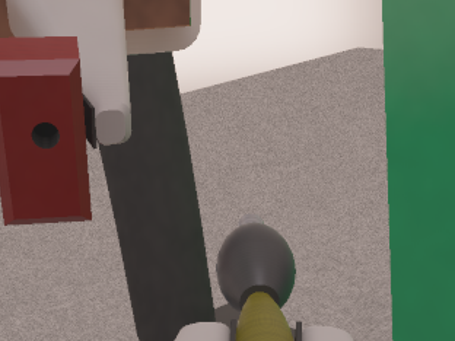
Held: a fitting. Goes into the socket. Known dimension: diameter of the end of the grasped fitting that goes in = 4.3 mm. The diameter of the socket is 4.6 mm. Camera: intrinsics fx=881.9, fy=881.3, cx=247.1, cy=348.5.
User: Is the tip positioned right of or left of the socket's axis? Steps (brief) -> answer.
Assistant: Tip at x=250, y=224, socket at x=45, y=135
Gap along the axis ≈ 16.2 mm
Pushed straight in, it lands at x=233, y=185
Its miss has a component of 169.4 px right
Scale that way ≈ 5.79 px/mm
Offset = 169.4 / 5.79 = 29.3 mm
So: Right
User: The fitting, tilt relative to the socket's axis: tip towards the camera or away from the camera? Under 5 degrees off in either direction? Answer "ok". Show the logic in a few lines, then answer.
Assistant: Tip at x=250, y=224
30 mm back along its center line: x=261, y=321
If it were straight, that would be at x=293, y=319
The difference has a component of 4.6 px towards the camera
At about 6.06 px/mm, that's 4.6 / 6.06 = 0.8 mm
Its back end leans asin(0.8 / 30) = 2° that way, so its tip points away from the camera
So: ok
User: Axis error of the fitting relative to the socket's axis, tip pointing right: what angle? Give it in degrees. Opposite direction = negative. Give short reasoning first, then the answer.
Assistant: Tip at x=250, y=224
30 mm back along its center line: x=261, y=321
If it were straight, that would be at x=293, y=319
The difference has a component of 30.9 px left
At about 7.27 px/mm, that's 30.9 / 7.27 = 4.3 mm
Its back end leans asin(4.3 / 30) = 8° that way, so its tip points right
So: +8
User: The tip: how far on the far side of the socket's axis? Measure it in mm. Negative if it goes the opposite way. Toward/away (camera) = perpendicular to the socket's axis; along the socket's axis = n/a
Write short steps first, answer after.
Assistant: Tip at x=250, y=224, socket at x=45, y=135
Gap along the axis ≈ 16.2 mm
Pushed straight in, it lands at x=233, y=185
Its miss has a component of 91.5 px away from the camera
Scale that way ≈ 5.49 px/mm
Offset = 91.5 / 5.49 = 16.7 mm
So: +16.7
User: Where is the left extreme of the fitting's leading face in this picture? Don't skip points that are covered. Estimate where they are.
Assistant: x=237, y=227
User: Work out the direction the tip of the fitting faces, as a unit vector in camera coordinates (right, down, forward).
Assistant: [-0.05, -0.56, 0.83]
